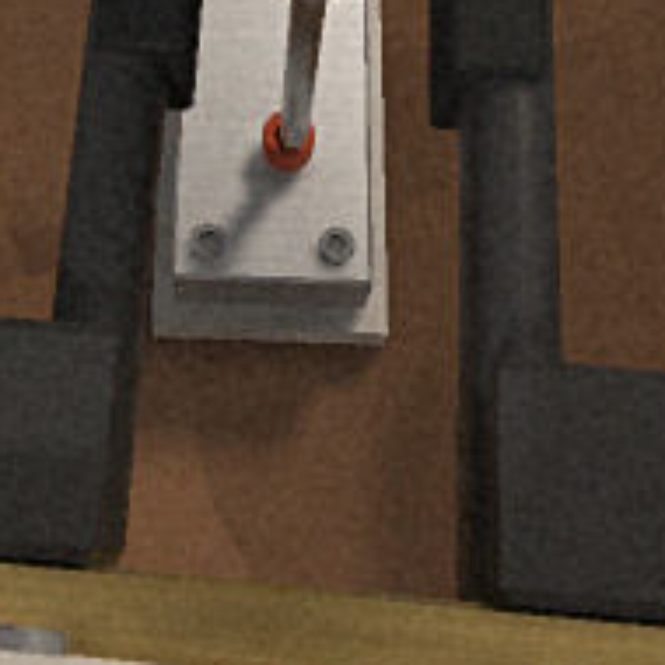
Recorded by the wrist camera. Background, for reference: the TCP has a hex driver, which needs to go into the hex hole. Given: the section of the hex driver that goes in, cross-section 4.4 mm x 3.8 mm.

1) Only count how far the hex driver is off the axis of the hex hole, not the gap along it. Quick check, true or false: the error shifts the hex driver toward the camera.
True
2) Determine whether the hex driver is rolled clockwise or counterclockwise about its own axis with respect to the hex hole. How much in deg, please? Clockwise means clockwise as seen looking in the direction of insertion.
Hard to tell from this view: probably between 24° clockwise and 6° counterclockwise. I'd look again from closer, or from another side.
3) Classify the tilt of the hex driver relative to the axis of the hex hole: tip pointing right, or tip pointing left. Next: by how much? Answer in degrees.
0°
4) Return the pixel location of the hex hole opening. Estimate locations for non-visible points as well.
[288, 133]
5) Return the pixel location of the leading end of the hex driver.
[293, 136]
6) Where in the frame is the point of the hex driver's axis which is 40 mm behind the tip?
[304, 32]
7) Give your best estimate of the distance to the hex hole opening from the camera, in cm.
22.0 cm
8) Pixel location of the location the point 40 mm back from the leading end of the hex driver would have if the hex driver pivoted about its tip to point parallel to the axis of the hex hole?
[304, 32]
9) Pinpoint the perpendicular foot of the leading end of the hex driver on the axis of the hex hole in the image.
[289, 130]
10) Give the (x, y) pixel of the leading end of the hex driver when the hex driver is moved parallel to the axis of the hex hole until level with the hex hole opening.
[293, 139]
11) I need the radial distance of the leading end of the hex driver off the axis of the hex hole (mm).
1.2 mm
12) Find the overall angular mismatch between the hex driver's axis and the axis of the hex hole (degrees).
0°
